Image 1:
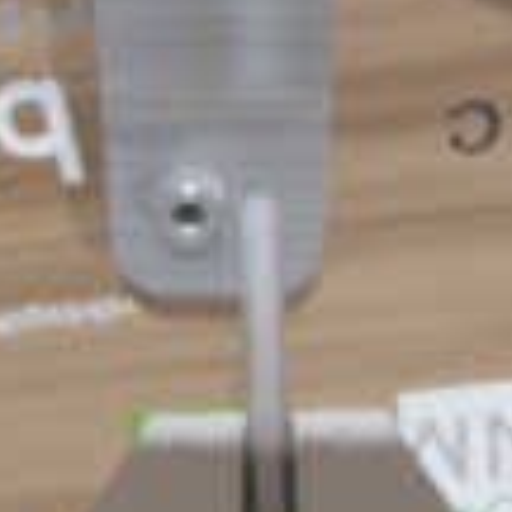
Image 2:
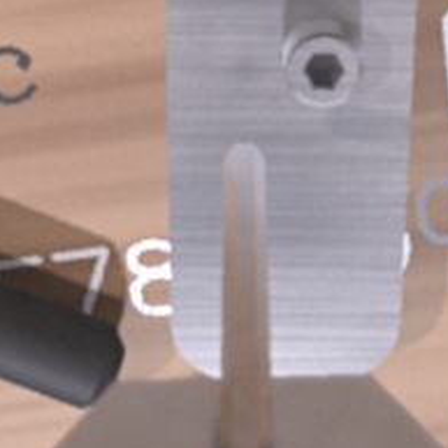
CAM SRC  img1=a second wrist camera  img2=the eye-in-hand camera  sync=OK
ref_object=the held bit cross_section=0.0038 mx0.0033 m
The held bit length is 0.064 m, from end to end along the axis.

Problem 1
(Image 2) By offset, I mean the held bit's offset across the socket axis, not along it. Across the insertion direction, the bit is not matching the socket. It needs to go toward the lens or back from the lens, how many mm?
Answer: Toward the lens, 5.0 mm.

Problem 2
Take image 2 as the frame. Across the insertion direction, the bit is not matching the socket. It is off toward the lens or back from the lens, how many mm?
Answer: Back from the lens, 5.0 mm.

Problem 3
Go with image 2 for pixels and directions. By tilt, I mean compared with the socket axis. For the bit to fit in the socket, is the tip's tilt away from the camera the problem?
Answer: No

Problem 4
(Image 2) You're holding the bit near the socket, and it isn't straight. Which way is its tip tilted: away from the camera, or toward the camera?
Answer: toward

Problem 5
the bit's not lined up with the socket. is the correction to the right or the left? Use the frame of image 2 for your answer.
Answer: to the right

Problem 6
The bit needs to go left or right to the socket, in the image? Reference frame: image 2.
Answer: Right
